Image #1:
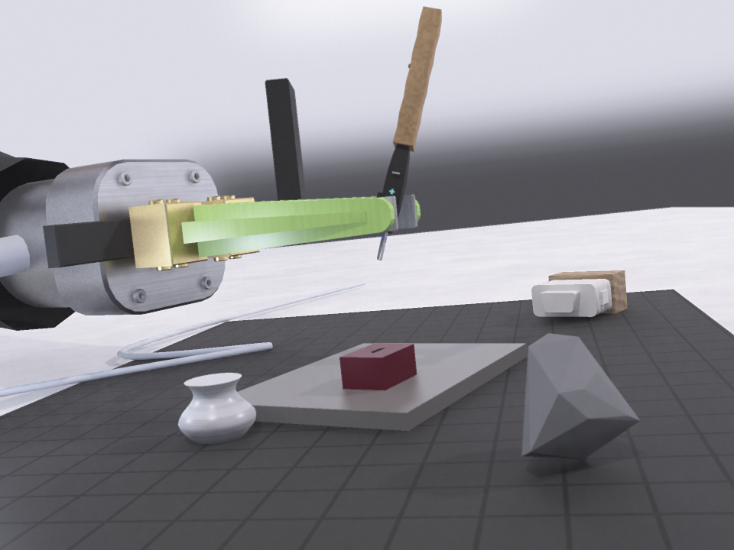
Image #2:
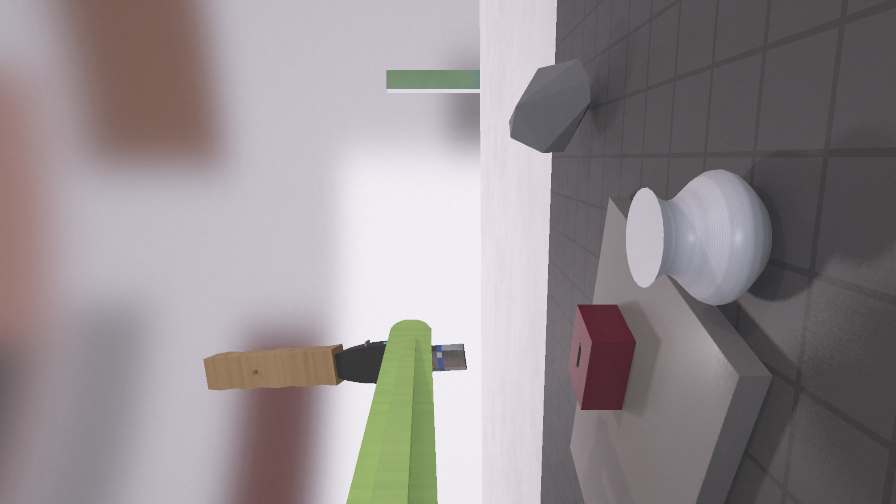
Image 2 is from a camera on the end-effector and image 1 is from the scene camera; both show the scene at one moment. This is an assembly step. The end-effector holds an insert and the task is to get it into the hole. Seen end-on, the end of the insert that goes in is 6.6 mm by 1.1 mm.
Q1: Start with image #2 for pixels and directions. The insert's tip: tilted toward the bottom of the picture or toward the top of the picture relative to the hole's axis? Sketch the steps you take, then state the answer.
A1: Tip at (464, 357)
50 mm back along its center line: (289, 367)
If it were straight, that would be at (259, 357)
The difference has a component of 9.9 px toward the bottom of the picture
At about 3.98 px/mm, that's 9.9 / 3.98 = 2.5 mm
Its back end leans asin(2.5 / 50) = 3° that way, so its tip points toward the top of the picture
Answer: Up
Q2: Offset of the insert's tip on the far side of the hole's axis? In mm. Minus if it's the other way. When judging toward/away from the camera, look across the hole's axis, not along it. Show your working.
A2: Image #2: tip at (464, 357), hole at (578, 356)
Image #1: tip at (379, 259), hole at (377, 350)
Let g be the gap along the axis, d the offset away from image #2's camera, and s the offset downward in image #2
s ≈ 0.1 mm
In image #2 it looks 26.9 mm out along the axis: 0.97 g + 0.24 d = 26.9
In image #1 it looks 3.2 mm across the axis (right is positive): 0.99 d - 0.16 s = 3.2
Solving: g = 26.9 mm, d = 3.2 mm
Answer: 3.2
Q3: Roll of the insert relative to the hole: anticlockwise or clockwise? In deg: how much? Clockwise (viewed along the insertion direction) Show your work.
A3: Across its tip, its midline runs from (463, 344) to (466, 370)
Matched to the hole, that would run from (461, 346) to (467, 367)
So it's rolled about 24° anticlockwise
Answer: Anticlockwise, 24°
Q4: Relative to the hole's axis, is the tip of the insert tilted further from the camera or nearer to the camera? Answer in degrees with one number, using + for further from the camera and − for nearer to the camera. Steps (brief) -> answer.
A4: If it were straight, the insert would be seen about 88° from end-on
It's seen about 107° from end-on
Its back end leans 107 - 88 = 19° further from the camera, so its tip points nearer to the camera
Answer: -19
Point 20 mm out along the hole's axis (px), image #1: (370, 284)
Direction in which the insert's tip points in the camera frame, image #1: [-0.21, 0.98, -0.02]
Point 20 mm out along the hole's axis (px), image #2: (494, 356)
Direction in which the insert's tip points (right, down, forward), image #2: [0.95, -0.11, -0.30]
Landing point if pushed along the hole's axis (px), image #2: (575, 357)
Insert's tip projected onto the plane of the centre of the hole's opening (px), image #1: (388, 348)
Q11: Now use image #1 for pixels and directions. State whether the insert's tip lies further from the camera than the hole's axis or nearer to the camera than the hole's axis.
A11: Further
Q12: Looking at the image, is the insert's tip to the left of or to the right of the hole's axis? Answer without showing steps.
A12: Right
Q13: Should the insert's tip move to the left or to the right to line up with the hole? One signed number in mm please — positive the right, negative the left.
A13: -3.2
